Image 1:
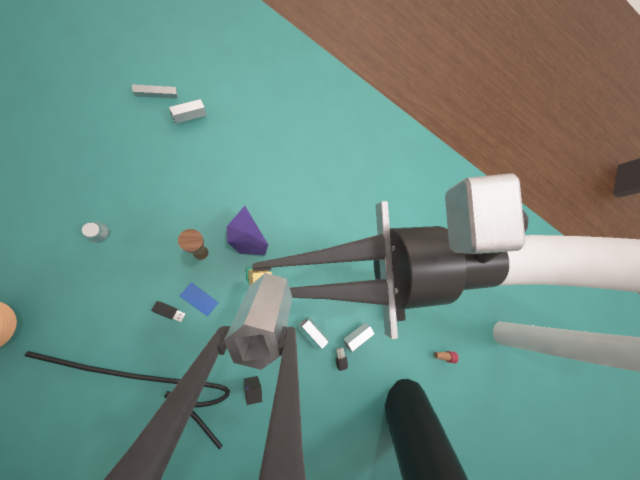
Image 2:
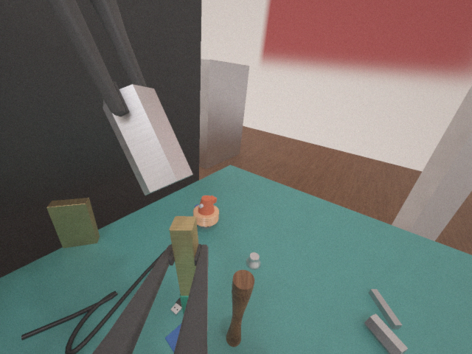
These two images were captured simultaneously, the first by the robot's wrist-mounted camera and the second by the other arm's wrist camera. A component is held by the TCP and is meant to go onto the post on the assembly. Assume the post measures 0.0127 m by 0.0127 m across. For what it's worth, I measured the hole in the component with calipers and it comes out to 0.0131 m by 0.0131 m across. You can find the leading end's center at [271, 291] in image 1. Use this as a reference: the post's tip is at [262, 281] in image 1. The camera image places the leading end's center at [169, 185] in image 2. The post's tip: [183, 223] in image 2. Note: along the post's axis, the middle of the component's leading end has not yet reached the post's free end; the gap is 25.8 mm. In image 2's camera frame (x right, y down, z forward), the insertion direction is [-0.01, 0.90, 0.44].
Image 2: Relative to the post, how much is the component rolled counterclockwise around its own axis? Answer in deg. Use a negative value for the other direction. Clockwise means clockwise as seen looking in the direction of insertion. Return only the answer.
12
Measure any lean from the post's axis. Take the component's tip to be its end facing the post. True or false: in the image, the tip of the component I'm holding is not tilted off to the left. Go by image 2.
True
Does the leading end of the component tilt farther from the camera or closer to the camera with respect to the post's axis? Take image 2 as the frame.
closer
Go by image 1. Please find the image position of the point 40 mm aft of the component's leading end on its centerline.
[256, 338]
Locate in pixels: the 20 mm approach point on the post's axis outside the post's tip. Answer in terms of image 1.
[265, 284]
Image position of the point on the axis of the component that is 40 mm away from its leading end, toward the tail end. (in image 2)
[134, 110]
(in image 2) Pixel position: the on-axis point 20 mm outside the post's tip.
[179, 192]
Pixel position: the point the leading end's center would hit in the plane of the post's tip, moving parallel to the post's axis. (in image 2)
[175, 225]
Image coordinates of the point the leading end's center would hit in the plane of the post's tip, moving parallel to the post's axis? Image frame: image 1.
[266, 286]
